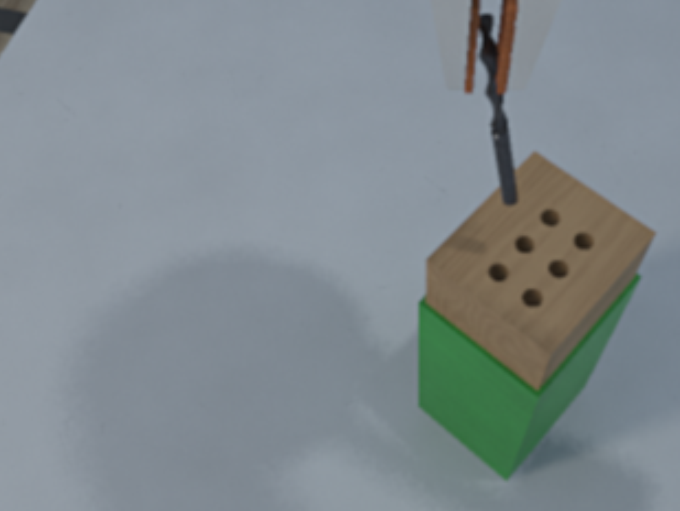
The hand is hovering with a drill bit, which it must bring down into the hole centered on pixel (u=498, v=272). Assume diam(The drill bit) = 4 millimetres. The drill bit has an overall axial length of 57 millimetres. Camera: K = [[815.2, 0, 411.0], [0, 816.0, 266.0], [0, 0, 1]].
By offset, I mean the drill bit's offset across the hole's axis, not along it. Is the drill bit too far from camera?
Yes

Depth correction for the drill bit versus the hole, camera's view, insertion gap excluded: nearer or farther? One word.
nearer

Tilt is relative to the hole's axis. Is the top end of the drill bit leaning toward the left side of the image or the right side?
Left side

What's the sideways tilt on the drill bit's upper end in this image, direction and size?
Left, 10.8°

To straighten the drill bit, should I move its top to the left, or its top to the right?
Top to the right
